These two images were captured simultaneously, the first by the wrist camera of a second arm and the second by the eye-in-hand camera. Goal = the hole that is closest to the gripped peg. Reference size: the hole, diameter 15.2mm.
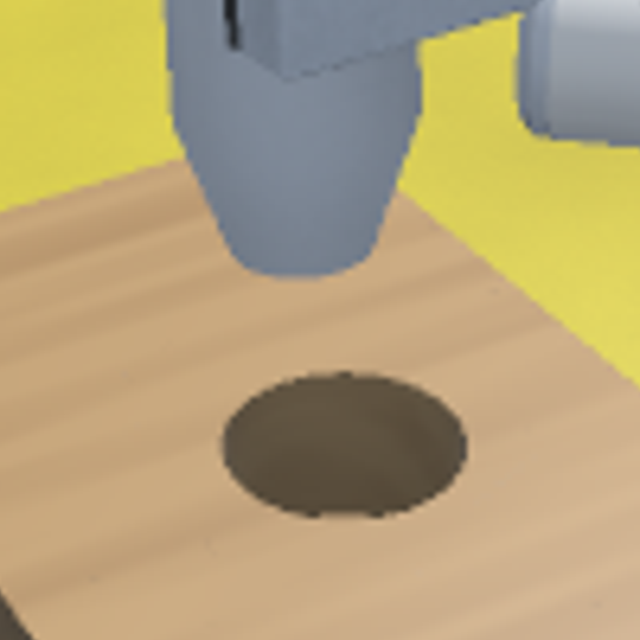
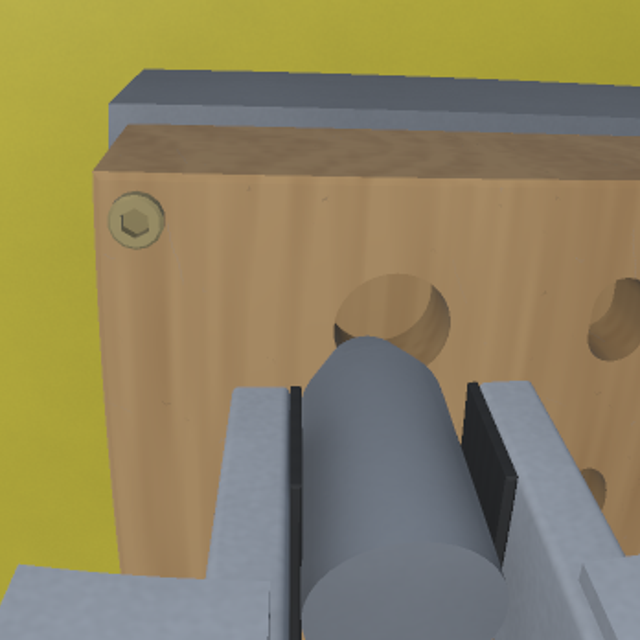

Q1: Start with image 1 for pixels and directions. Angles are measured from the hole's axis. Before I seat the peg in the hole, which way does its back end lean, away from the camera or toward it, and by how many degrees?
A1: Away from the camera, by 3.2 degrees.

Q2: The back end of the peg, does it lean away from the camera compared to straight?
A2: Yes

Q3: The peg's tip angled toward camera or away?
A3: toward

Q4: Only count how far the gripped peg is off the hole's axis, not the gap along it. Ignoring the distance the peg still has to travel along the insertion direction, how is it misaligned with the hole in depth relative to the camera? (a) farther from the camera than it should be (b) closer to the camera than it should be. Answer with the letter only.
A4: a

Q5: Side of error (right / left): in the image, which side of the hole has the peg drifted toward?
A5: Left

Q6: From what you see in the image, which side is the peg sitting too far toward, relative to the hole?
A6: The left

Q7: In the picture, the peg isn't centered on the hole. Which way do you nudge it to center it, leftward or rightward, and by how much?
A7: Rightward, 2.3 mm
